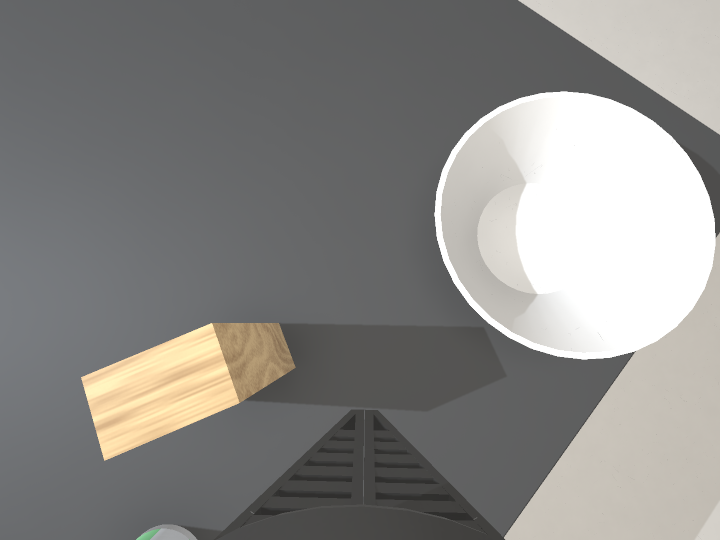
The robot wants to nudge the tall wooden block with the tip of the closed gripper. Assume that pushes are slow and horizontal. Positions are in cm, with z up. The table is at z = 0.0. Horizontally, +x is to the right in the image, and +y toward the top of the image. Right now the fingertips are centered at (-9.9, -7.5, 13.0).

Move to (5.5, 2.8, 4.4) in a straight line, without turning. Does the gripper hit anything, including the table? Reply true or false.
false
